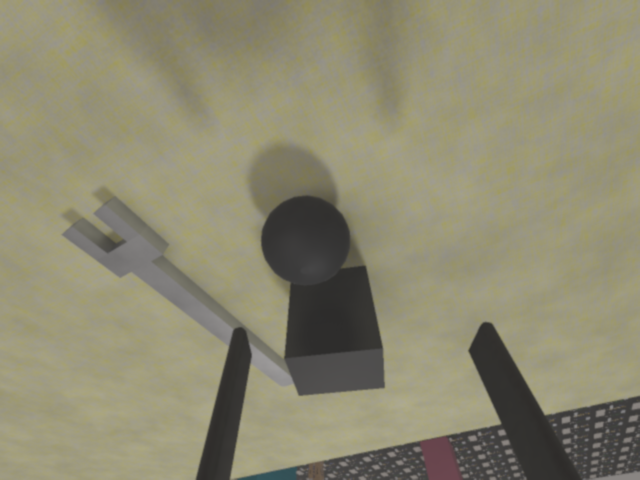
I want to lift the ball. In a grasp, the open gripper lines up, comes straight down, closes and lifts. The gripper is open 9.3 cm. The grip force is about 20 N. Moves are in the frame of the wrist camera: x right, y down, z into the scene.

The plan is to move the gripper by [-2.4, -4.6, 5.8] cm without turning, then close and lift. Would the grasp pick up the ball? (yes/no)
yes

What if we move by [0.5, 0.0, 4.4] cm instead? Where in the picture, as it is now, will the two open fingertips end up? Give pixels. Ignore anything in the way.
[276, 314] and [442, 311]

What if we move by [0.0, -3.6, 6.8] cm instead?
[274, 248] and [419, 246]

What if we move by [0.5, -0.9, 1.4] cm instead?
[266, 311] and [467, 307]

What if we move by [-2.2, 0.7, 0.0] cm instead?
[197, 357] and [420, 352]

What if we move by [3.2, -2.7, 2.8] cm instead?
[326, 268] and [507, 265]

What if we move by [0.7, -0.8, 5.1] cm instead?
[281, 297] and [440, 294]

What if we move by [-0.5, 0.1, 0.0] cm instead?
[237, 342] and [459, 337]

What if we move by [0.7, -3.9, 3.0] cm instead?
[277, 246] and [457, 243]
